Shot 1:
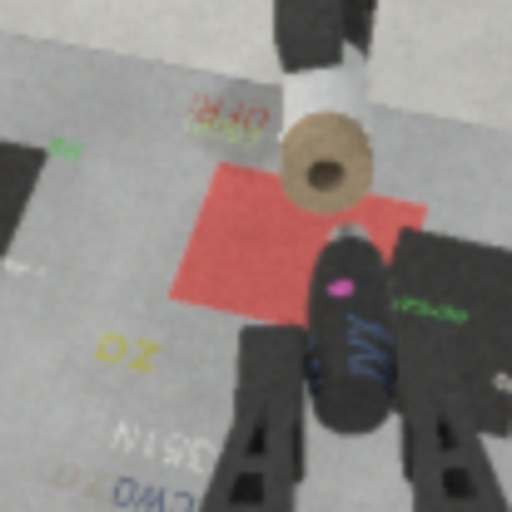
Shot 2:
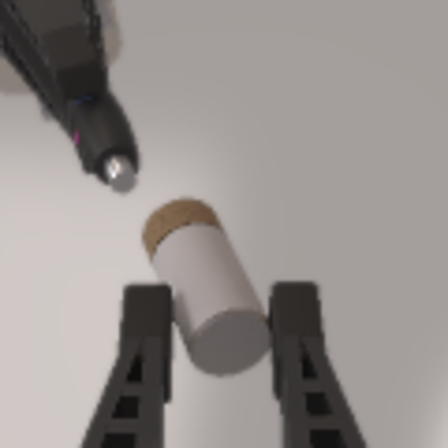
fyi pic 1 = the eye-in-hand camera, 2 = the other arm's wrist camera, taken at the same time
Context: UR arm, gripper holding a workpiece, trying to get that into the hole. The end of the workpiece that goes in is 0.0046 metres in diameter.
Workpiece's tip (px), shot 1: (349, 238)
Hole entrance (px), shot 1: (326, 175)
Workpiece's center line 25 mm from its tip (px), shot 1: (351, 375)
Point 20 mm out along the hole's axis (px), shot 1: (325, 266)
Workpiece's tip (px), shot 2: (124, 182)
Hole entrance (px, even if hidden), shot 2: (180, 231)
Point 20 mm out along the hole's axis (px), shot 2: (150, 164)
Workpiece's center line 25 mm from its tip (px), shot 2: (94, 111)
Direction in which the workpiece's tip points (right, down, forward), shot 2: [0.30, 0.61, -0.73]
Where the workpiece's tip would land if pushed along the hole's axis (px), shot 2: (153, 255)
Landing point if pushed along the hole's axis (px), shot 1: (348, 143)

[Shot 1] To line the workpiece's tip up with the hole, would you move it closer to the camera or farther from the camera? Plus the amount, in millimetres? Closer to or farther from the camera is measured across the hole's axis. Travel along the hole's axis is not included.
Farther, 4.9 mm

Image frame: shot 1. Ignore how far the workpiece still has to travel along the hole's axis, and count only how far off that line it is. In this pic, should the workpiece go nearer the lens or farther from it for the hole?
Farther

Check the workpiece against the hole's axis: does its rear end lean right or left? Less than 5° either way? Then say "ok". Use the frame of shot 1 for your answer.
ok

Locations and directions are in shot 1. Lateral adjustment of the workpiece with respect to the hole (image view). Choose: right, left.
Left

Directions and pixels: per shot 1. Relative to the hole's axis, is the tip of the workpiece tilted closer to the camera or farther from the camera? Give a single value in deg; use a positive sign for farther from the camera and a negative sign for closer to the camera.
0

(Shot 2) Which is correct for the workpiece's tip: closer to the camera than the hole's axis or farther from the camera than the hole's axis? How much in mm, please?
Farther, 2.3 mm
